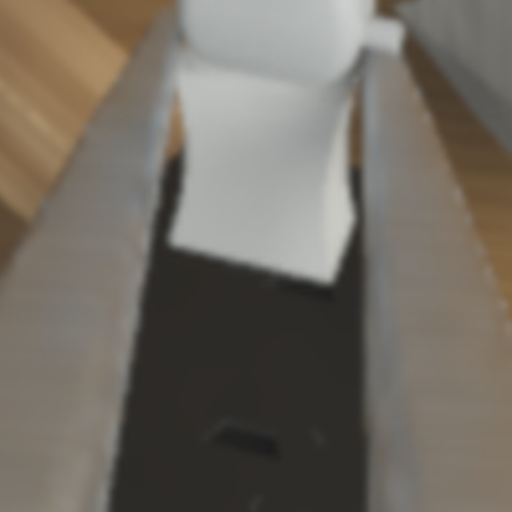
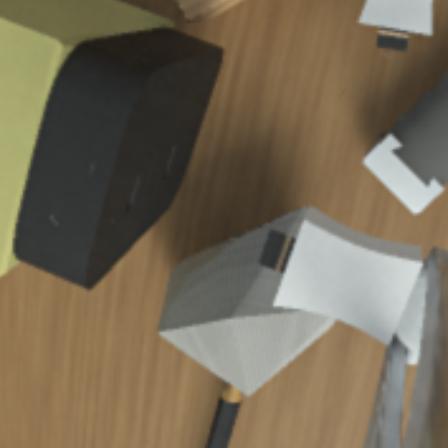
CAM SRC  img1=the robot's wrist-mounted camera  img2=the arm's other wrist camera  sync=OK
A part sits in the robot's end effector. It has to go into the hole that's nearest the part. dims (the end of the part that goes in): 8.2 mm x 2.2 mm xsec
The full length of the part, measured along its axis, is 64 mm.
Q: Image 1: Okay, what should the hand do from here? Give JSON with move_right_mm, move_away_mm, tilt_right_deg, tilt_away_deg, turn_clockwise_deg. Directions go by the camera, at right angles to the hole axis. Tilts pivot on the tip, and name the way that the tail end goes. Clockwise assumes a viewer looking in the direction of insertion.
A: {"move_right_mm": -0.4, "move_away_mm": 0.3, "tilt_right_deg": 0, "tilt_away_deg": 0, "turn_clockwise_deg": 0}
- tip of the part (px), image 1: [260, 267]
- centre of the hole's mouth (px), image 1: [246, 438]
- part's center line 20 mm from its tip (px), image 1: [267, 136]
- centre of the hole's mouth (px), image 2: [133, 191]
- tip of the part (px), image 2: [264, 244]
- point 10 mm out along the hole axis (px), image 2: [177, 208]
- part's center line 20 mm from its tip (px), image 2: [355, 278]
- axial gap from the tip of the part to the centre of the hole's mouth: 30 mm
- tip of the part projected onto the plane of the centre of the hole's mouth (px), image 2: [132, 193]
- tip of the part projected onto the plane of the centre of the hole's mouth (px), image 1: [249, 440]
